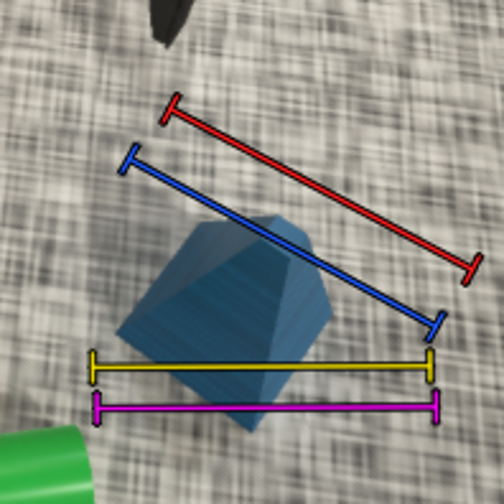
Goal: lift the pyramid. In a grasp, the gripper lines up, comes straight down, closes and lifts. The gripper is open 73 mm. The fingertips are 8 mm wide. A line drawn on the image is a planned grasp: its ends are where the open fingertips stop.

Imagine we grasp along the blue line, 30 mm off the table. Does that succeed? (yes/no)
yes
